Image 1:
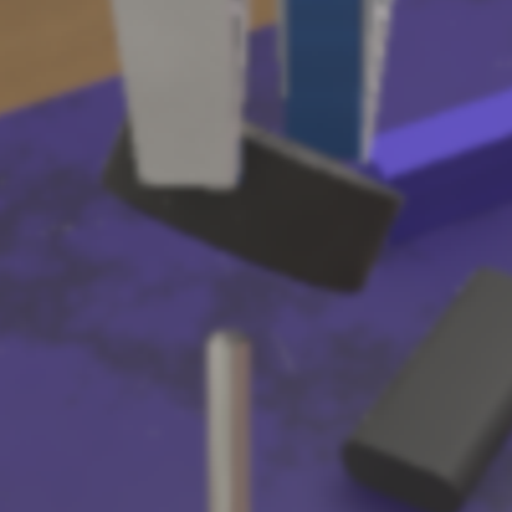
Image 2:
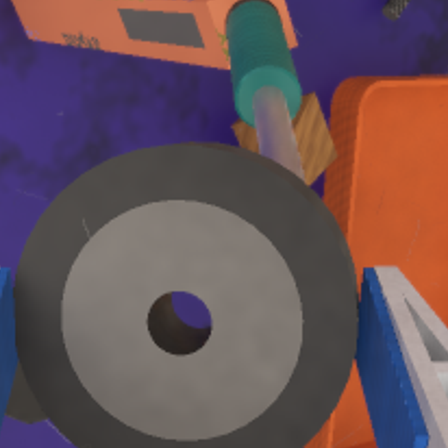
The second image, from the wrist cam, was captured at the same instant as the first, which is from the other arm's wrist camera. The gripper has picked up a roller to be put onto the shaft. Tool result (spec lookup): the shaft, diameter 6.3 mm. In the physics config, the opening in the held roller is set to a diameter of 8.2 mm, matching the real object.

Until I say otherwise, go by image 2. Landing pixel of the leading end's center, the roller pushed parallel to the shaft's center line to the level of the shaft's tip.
(199, 257)

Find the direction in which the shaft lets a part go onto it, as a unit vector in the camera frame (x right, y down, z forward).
[0.00, -0.54, 0.84]

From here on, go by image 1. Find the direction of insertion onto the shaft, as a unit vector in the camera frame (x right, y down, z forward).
[-0.01, 0.99, 0.13]

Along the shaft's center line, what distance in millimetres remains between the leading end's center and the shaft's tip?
12 mm

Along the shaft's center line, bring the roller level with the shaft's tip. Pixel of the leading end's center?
(230, 315)

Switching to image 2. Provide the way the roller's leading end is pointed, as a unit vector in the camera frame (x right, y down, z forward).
[0.18, -0.20, 0.96]

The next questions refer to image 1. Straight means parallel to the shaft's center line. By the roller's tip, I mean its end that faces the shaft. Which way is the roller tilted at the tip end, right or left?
Left

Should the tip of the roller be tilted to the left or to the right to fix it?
The tip should be tilted to the right.

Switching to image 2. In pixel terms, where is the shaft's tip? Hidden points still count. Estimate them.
(292, 218)

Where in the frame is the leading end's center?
(200, 299)

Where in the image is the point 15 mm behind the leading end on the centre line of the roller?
(181, 321)

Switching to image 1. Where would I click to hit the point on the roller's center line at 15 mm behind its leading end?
(270, 147)

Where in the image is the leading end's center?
(230, 237)

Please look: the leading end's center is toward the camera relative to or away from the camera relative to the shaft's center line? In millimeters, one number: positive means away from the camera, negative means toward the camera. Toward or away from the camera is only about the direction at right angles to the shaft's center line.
15

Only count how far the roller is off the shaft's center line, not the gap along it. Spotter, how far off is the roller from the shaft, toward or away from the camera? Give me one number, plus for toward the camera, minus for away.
-15 mm

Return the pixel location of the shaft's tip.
(230, 333)

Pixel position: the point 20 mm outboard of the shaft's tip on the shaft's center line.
(229, 194)

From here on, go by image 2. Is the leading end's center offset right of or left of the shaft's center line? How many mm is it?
left, 14 mm

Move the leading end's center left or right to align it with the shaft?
right
